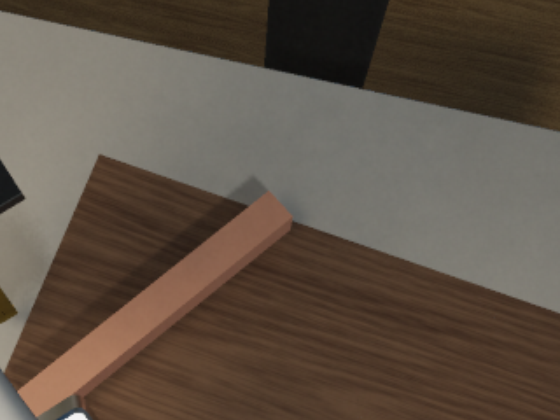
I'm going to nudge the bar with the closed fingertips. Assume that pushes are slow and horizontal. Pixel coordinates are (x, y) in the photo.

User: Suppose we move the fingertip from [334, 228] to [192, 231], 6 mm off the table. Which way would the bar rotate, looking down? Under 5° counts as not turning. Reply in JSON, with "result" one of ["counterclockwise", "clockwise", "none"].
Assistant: {"result": "counterclockwise"}
